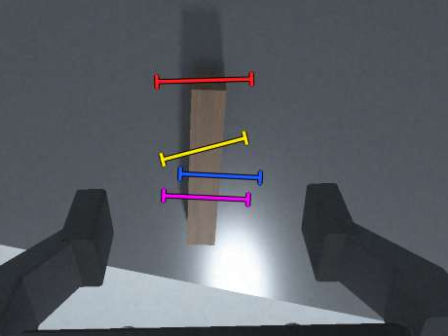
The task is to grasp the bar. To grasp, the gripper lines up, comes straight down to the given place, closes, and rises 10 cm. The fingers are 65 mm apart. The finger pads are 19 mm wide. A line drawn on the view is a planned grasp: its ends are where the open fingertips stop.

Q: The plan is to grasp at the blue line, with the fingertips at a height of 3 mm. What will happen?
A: It's held firmly, and lifts cleanly.
